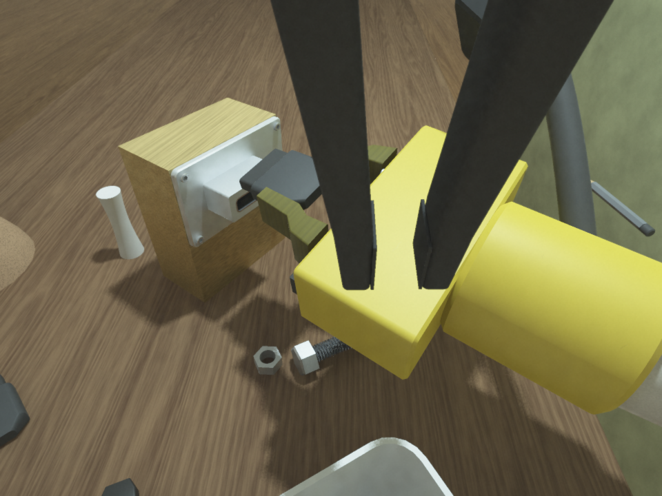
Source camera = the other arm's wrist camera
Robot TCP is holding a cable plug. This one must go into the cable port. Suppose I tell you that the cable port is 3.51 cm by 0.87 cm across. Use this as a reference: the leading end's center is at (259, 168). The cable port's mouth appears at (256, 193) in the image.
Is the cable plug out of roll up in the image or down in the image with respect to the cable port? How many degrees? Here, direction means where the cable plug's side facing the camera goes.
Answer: down, 10.4 deg

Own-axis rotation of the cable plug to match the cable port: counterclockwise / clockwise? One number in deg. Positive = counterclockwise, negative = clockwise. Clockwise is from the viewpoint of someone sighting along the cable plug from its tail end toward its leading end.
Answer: -10.4

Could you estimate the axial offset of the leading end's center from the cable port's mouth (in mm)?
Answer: 7 mm

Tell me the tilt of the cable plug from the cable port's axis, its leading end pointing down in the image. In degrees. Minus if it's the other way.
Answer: 0.8

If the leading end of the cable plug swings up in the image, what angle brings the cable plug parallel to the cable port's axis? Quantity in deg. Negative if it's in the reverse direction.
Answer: 0.8

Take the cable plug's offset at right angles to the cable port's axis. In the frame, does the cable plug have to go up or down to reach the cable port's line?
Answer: It has to go down in the frame.

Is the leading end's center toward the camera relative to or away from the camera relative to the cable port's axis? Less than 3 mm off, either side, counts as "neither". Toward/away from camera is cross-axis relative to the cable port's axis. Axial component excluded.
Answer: toward

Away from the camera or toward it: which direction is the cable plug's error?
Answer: Toward the camera.

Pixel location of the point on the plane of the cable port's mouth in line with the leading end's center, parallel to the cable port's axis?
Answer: (251, 164)

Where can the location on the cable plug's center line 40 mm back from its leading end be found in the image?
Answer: (311, 189)

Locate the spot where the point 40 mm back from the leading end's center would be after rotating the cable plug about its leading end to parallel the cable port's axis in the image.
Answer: (312, 190)
